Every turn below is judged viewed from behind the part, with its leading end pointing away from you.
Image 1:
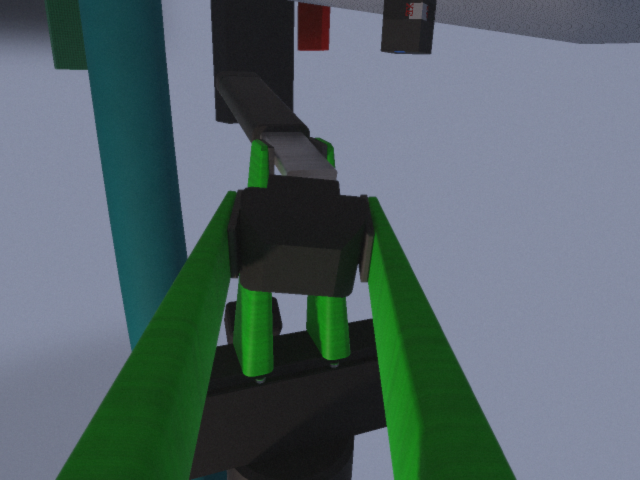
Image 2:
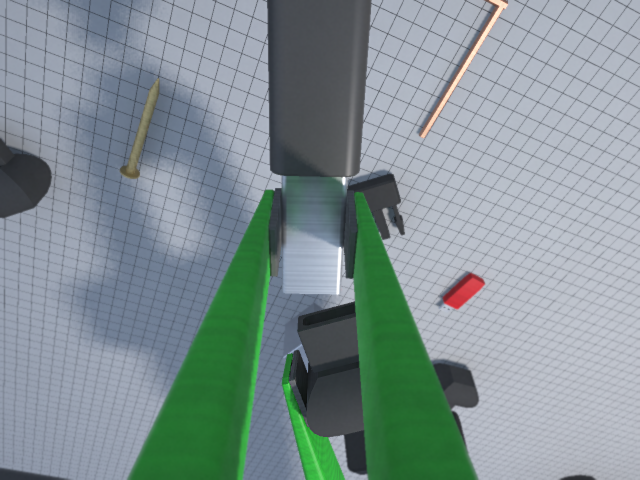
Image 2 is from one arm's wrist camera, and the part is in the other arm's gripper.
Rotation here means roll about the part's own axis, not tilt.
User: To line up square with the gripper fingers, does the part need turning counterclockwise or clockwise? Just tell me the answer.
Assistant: counterclockwise
